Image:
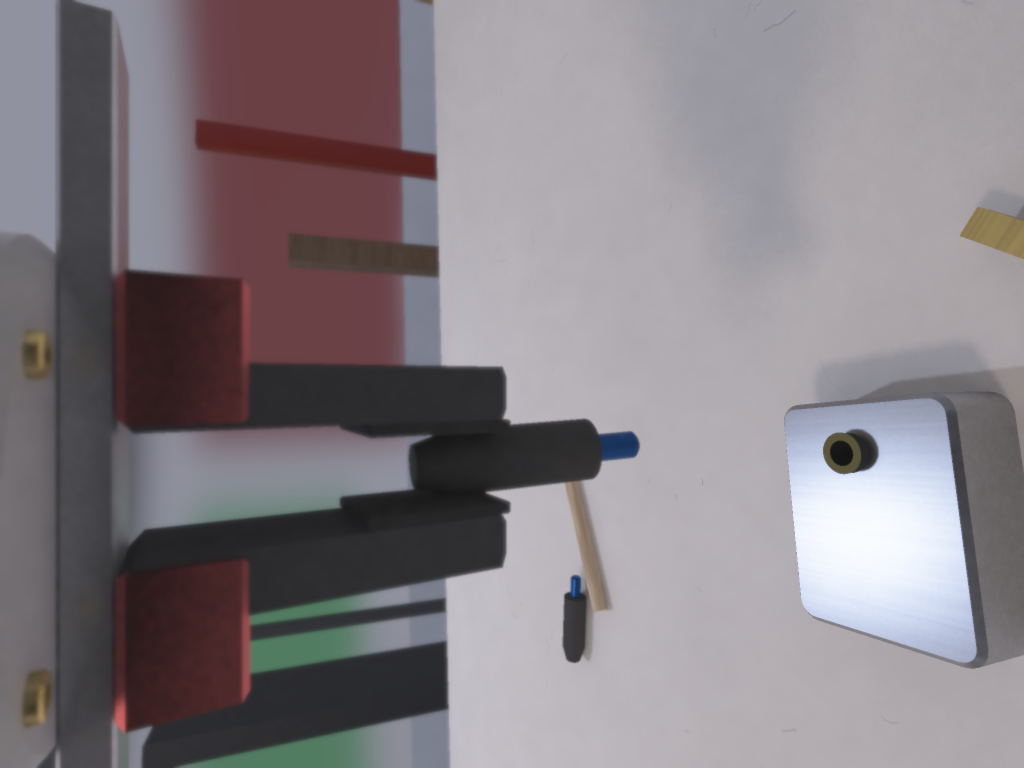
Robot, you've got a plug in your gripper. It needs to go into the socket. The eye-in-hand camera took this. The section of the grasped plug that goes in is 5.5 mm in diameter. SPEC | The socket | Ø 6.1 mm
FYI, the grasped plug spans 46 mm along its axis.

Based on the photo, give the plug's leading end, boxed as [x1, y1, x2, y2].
[629, 434, 639, 453]

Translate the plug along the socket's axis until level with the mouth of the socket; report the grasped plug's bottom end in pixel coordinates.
(836, 434)

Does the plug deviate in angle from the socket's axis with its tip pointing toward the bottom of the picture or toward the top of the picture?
up

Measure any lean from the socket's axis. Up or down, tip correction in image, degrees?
Down 3°

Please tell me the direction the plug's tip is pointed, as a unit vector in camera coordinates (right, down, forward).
[0.94, -0.05, 0.34]

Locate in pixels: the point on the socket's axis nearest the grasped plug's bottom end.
(638, 465)

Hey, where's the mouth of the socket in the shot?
(841, 453)

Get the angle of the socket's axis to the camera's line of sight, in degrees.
39 degrees

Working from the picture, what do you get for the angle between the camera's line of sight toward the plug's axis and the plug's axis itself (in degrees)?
58 degrees

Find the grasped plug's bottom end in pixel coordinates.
(634, 444)

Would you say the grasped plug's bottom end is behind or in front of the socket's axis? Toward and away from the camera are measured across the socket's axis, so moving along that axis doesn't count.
behind

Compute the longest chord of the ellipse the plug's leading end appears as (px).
19 px

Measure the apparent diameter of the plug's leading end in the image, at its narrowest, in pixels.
10 px

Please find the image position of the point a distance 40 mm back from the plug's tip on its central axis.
(443, 463)

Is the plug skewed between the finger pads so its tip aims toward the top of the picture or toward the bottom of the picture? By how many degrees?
up, 3 degrees

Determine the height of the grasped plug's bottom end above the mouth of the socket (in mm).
56.5 mm

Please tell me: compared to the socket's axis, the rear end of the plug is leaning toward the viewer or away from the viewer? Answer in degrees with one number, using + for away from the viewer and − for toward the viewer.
1
